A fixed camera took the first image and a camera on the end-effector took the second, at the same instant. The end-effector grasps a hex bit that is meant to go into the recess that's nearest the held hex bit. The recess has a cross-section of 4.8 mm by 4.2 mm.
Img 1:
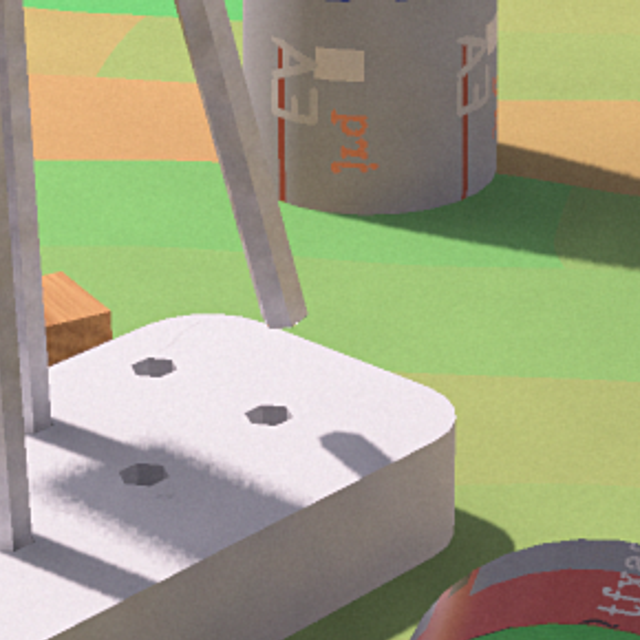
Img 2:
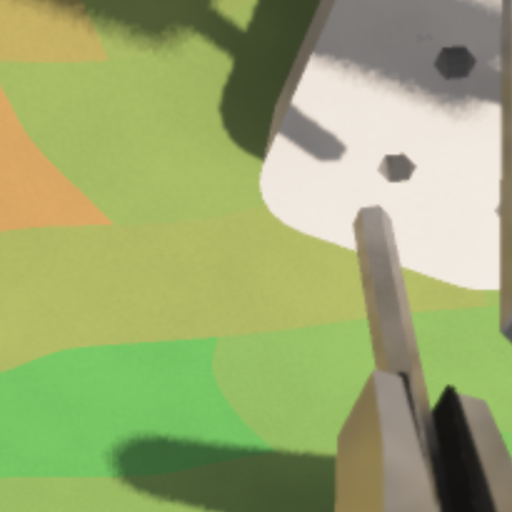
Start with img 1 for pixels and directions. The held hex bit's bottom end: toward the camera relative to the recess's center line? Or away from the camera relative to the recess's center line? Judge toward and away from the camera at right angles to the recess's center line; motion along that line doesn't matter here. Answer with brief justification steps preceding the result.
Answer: Img 1: tip at (285, 318), recess at (268, 415)
Img 2: tip at (371, 219), recess at (396, 168)
Let g be the gap along the axis, d the offset away from img 1's camera, and s the offset to the right in img 1
s ≈ 1.8 mm
In img 1 it looks 8.8 mm out along the axis: 0.9 g + 0.44 d = 8.8
In img 2 it looks -2.3 mm across the axis (right is positive): 0.43 d - 0.9 s = -2.3
Solving: g = 10.6 mm, d = -1.6 mm
So: toward

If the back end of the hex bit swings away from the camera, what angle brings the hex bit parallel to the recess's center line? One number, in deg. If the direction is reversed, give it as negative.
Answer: 5

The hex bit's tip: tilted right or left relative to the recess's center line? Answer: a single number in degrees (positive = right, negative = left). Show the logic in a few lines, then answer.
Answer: Tip at (285, 318)
30 mm back along its center line: (204, 22)
If it were straight, that would be at (279, 1)
The difference has a component of 75.1 px left
At about 11.59 px/mm, that's 75.1 / 11.59 = 6.5 mm
Its back end leans asin(6.5 / 30) = 13° that way, so its tip points right
So: 13

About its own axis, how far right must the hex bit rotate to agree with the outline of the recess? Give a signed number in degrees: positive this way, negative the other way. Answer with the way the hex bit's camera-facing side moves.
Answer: 1

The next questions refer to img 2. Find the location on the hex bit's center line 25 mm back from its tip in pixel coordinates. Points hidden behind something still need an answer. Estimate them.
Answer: (395, 348)

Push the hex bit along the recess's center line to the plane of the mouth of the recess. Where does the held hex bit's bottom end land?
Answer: (377, 161)

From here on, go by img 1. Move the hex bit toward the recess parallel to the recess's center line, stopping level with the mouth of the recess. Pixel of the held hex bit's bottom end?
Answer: (287, 422)

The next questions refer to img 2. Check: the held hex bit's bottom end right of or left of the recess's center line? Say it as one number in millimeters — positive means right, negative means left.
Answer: -2.4

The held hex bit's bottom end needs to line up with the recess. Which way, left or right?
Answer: right
